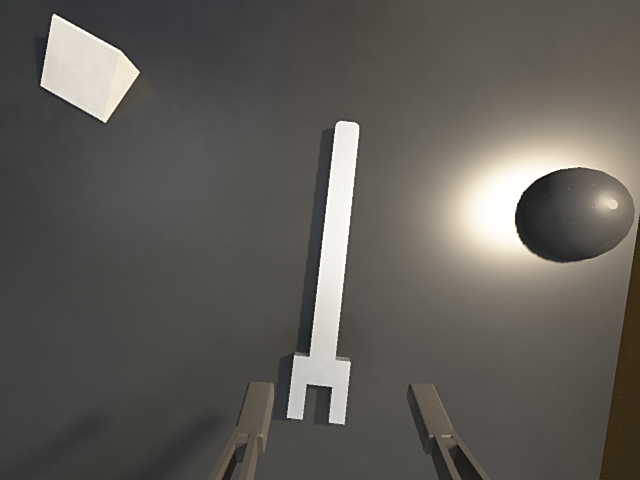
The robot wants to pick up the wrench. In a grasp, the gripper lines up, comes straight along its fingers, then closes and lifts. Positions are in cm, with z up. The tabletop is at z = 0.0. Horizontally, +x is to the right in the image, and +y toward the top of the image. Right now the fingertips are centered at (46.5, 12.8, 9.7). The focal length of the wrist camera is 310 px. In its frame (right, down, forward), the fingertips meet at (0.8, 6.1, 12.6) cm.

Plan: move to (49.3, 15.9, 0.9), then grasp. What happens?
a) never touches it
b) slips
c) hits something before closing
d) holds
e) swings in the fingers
c

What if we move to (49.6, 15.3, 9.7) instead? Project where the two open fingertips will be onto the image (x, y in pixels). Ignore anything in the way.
(348, 326) and (478, 327)

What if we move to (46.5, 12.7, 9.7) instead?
(273, 390) and (406, 391)

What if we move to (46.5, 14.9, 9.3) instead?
(276, 334) and (402, 335)

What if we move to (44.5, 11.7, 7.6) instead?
(237, 396) and (351, 397)

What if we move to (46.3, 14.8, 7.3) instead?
(277, 327) and (387, 328)

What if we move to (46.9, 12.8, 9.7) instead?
(282, 390) and (415, 391)

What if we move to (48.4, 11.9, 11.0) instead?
(319, 426) and (467, 428)

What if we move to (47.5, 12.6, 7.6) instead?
(301, 376) and (414, 377)
